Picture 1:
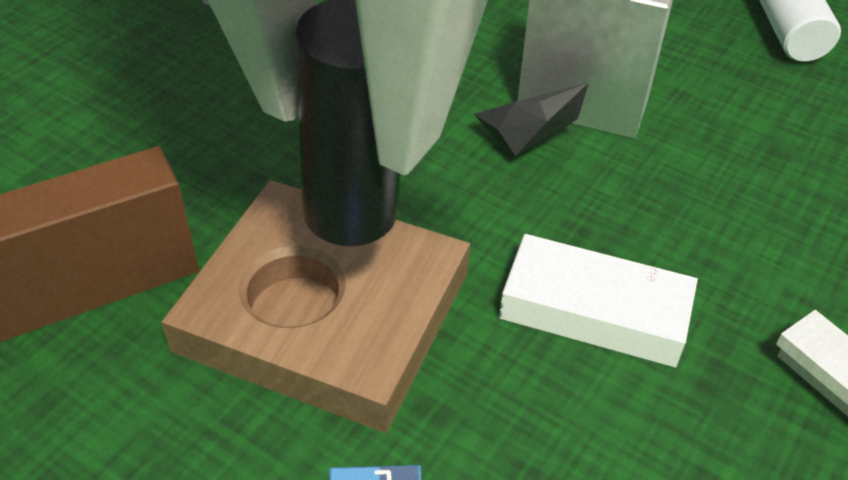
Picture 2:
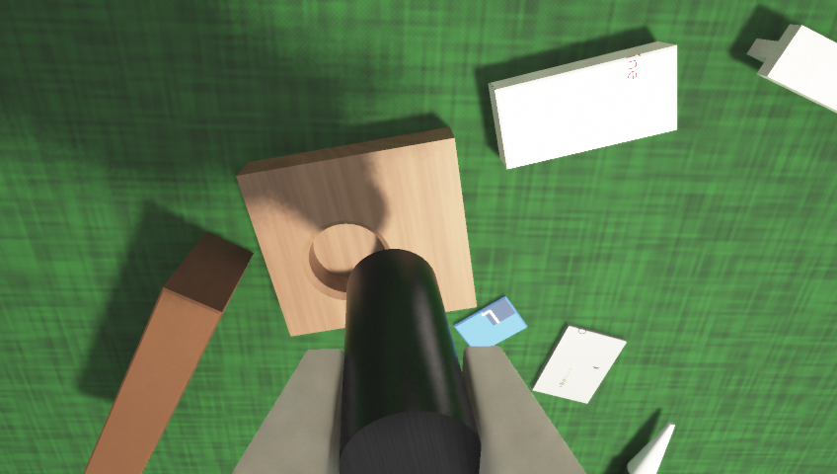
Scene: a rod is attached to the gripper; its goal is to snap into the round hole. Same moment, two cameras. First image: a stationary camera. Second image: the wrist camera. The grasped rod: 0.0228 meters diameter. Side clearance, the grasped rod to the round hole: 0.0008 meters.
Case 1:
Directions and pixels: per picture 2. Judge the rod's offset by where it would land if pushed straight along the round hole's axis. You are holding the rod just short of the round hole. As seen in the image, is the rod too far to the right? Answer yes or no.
Yes
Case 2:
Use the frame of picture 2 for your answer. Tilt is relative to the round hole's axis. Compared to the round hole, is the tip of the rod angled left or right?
Left.
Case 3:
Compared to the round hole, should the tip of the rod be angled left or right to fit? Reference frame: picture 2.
Right.
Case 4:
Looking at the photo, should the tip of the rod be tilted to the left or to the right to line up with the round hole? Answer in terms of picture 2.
To the right.
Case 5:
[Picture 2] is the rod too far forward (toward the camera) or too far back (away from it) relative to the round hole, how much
too far forward, 10 mm
